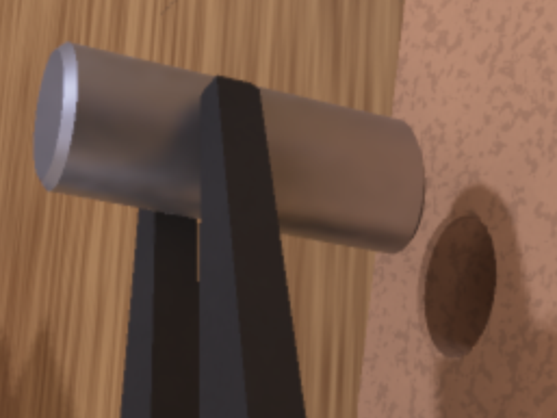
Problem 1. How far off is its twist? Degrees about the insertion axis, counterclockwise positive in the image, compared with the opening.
+20
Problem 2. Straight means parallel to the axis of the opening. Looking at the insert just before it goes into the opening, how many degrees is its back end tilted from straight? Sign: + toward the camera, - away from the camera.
-7°
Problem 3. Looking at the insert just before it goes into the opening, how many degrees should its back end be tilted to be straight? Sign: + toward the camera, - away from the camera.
+7°
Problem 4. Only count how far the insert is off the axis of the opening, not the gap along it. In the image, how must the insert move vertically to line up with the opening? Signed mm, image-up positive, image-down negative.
-9.8 mm
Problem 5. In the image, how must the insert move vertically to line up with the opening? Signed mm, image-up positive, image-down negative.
-9.8 mm
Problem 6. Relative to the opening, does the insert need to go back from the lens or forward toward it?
Forward toward the lens, 1.3 mm.
